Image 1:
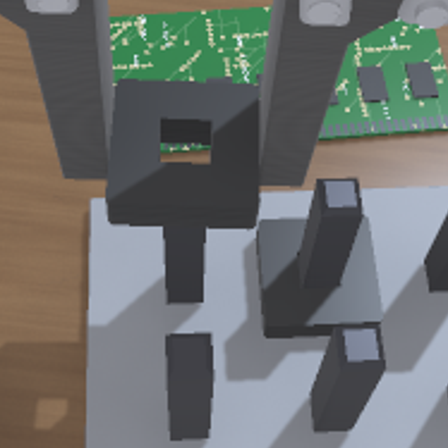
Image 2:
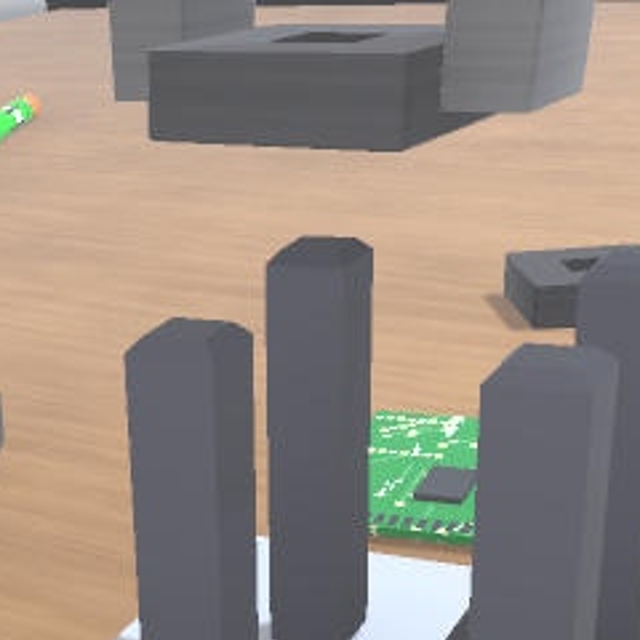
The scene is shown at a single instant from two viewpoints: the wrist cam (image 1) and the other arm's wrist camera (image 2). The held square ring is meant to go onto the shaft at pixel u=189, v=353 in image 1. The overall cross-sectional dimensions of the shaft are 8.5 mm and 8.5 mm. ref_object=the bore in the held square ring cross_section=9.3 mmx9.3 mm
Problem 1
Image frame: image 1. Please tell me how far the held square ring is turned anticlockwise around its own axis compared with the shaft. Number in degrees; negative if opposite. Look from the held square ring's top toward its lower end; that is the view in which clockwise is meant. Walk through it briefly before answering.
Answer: Across its lower end, its midline runs from (112, 162) to (256, 167)
Matched to the shaft, that would run from (112, 166) to (256, 163)
So it's rolled about 4° clockwise
Answer: -4
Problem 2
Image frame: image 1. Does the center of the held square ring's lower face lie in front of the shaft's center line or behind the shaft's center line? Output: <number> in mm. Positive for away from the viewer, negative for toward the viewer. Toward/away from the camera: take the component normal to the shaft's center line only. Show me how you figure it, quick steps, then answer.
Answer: Image 1: lower end at (184, 165), shaft at (189, 353)
Image 2: lower end at (327, 126), shaft at (188, 328)
Let g be the gap along the axis, d the offset away from image 1's camera, and s the offset to the right in image 1
s ≈ -0.9 mm
In image 1 it looks 34.4 mm out along the axis: 0.32 g + 0.95 d + 0.01 s = 34.4
In image 2 it looks 18.9 mm out along the axis: 0.96 g + 0.24 d - 0.13 s = 18.9
Solving: g = 11.5 mm, d = 32.4 mm
Answer: +32.4
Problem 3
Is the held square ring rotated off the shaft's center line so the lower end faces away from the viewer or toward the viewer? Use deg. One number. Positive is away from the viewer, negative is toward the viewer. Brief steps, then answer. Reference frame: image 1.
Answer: Lower end at (184, 165)
10 mm back along its center line: (185, 135)
If it were straight, that would be at (184, 137)
The difference has a component of 1.9 px away from the viewer
At about 4.76 px/mm, that's 1.9 / 4.76 = 0.4 mm
Its top leans asin(0.4 / 10) = 2° that way, so its lower end points toward the viewer
Answer: -2
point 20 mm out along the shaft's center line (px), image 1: (189, 312)
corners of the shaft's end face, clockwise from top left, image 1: (172, 338), (205, 337), (206, 368), (173, 370)
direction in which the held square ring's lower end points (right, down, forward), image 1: [-0.07, 0.57, 0.82]
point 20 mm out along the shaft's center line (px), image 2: (179, 89)
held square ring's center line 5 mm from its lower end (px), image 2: (328, 74)
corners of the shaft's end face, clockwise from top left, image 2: (143, 335), (172, 317), (232, 321), (204, 340)
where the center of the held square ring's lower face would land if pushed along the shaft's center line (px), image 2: (326, 240)
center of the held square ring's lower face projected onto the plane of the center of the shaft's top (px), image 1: (184, 193)
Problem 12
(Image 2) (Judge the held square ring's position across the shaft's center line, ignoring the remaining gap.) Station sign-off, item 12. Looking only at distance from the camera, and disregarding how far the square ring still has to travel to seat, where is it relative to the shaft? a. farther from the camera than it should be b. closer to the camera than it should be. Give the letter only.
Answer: a
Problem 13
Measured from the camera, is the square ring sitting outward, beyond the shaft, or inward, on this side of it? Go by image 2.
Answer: Outward
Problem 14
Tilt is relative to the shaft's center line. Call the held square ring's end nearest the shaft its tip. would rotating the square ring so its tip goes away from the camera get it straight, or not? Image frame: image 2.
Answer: yes
